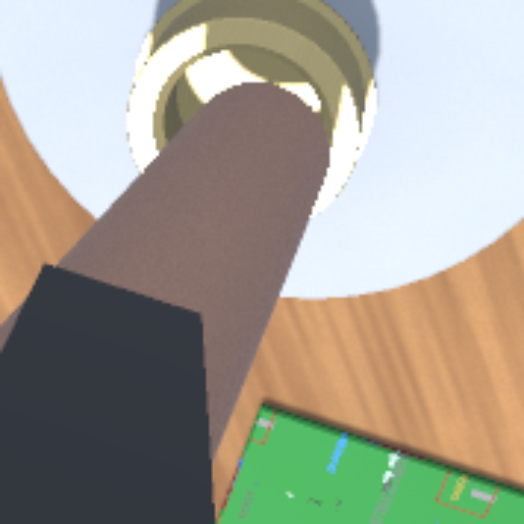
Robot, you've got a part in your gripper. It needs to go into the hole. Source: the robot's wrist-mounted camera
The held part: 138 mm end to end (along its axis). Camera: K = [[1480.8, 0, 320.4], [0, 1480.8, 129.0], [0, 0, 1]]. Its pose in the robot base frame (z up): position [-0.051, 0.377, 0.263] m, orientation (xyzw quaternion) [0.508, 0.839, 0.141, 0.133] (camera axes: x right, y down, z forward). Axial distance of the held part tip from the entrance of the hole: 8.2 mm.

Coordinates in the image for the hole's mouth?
(242, 130)

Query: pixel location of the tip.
(257, 153)

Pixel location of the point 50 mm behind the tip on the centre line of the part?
(210, 228)

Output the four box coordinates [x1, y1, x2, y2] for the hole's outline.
[161, 53, 323, 204]

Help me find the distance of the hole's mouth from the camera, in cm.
27.6 cm

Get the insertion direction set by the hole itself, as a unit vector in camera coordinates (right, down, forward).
[0.08, -0.37, 0.92]

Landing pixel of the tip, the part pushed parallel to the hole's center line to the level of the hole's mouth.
(262, 136)

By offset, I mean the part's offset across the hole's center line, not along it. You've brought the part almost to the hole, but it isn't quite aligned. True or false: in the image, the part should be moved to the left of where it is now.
True

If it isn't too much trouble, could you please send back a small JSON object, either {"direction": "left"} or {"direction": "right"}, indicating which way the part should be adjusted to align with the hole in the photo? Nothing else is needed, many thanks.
{"direction": "left"}

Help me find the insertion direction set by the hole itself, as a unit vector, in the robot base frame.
[0.00, 0.00, -1.00]

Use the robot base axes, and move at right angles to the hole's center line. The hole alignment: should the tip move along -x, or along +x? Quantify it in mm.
+x, 0.7 mm

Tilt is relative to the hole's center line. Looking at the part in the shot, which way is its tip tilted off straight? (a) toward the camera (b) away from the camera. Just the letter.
b

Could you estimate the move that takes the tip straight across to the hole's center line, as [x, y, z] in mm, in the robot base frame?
[0.7, -3.9, 0.0]
